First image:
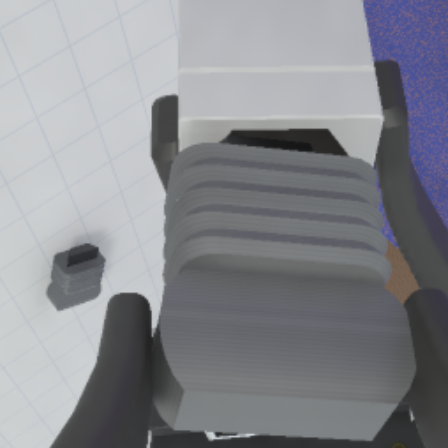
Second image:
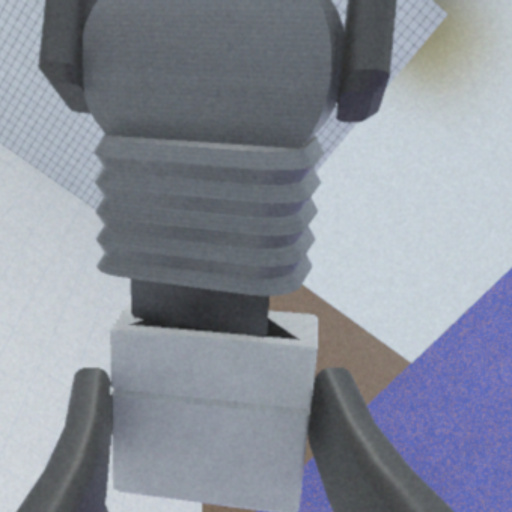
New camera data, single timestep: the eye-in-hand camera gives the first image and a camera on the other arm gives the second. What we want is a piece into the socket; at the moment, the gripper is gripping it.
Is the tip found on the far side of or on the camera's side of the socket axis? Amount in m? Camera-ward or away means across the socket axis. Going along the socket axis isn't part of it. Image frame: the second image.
0.0002 m to the camera's side

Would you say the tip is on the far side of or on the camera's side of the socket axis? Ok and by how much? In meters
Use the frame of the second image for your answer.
0.0002 m to the camera's side

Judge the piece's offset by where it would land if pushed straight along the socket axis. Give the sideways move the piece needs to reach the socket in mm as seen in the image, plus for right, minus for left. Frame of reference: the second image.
+2.3 mm

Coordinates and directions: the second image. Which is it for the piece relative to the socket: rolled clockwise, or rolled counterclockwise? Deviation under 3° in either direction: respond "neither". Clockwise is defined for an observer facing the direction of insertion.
clockwise

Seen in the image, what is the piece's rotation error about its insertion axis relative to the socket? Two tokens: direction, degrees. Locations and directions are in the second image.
clockwise 9
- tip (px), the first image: [265, 152]
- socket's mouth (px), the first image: [278, 149]
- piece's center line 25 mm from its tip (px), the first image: [273, 269]
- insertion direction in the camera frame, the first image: [-0.02, -0.82, 0.57]
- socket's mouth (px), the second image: [216, 321]
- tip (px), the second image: [202, 320]
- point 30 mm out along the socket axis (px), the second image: [225, 142]
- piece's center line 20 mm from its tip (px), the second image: [207, 205]
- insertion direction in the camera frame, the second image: [-0.01, 0.90, 0.43]
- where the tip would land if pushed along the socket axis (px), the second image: [202, 321]
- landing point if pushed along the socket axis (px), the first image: [265, 151]
